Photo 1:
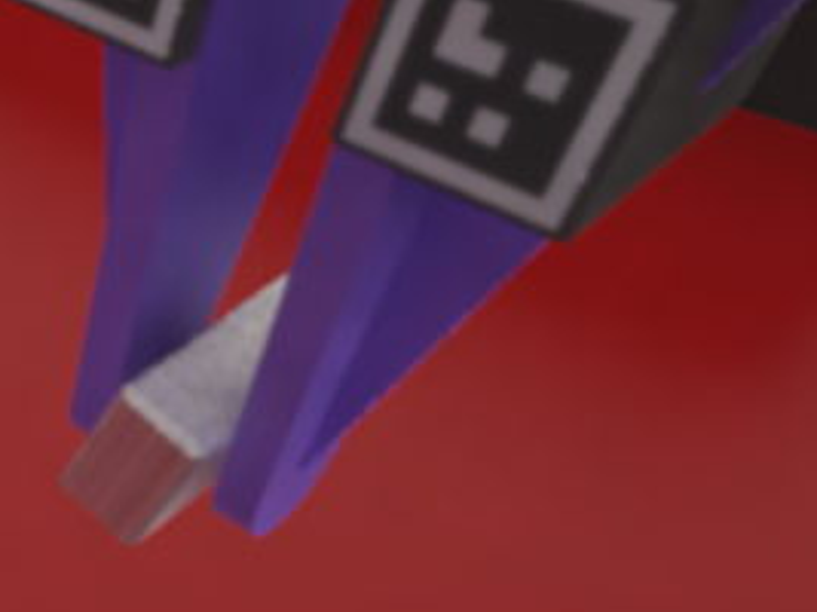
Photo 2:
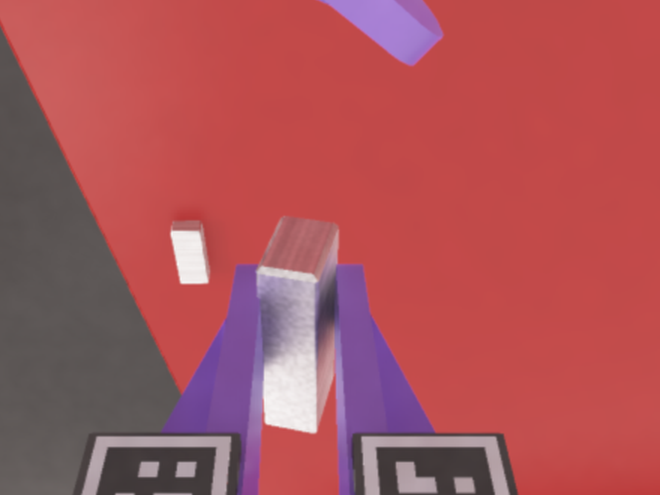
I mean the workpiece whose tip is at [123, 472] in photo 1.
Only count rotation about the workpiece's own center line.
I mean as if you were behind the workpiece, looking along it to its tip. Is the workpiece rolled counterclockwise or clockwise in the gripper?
Counterclockwise
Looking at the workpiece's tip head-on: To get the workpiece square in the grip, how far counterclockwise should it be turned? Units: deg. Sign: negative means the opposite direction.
14
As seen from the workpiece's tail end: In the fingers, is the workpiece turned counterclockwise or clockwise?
Counterclockwise
